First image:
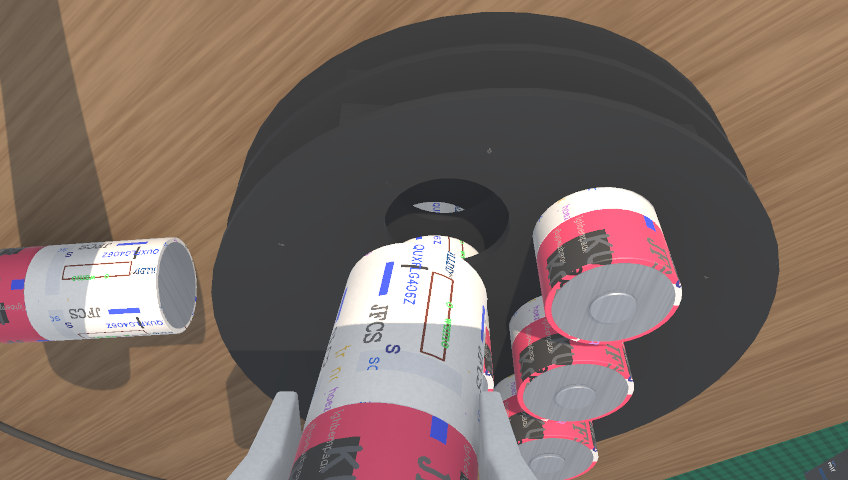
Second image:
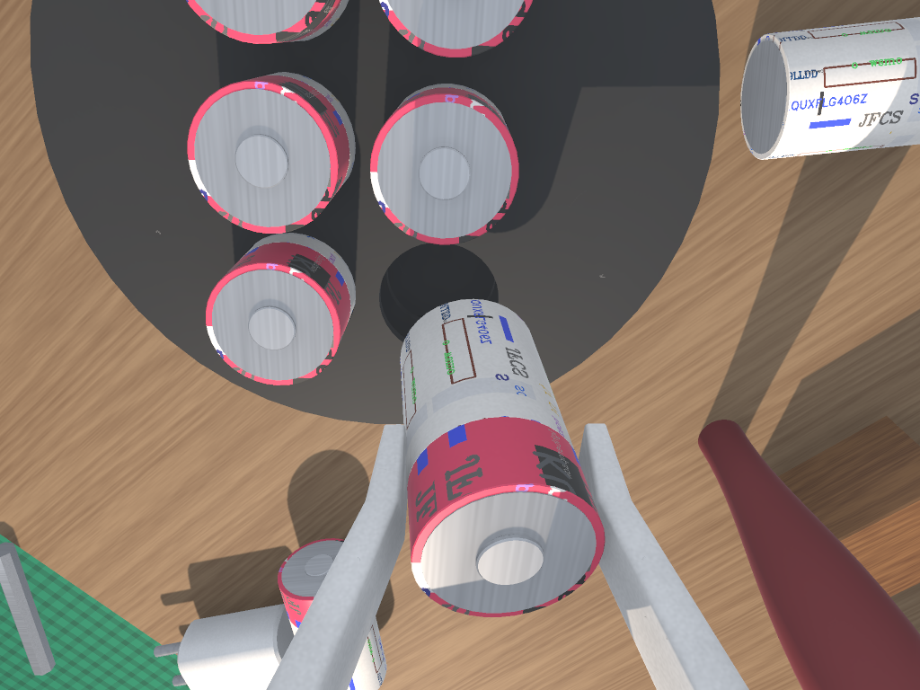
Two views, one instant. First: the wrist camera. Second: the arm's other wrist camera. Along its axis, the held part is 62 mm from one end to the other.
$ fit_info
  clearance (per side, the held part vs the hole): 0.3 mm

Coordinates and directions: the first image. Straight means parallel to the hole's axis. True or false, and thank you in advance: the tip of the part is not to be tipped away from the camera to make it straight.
True
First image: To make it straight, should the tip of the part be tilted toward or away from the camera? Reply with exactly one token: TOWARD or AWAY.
TOWARD
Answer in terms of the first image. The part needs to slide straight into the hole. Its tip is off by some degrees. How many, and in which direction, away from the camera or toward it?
7 degrees, away from the camera.
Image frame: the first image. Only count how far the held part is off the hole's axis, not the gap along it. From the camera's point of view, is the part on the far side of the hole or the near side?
The near side
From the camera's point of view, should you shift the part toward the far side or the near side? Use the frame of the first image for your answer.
The far side
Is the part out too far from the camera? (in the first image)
No
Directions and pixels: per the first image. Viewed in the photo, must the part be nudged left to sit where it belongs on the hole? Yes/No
No
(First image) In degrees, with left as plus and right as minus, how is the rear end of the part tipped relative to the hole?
+6°
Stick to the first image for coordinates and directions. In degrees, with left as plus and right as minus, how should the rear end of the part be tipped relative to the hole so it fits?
-6°
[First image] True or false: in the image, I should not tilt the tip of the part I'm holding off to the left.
False
